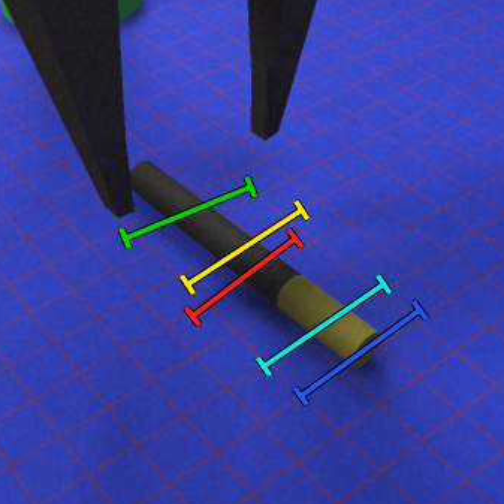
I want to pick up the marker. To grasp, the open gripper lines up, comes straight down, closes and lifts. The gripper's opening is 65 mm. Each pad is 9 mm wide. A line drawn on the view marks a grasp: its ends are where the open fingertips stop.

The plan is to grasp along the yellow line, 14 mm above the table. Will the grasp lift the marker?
No
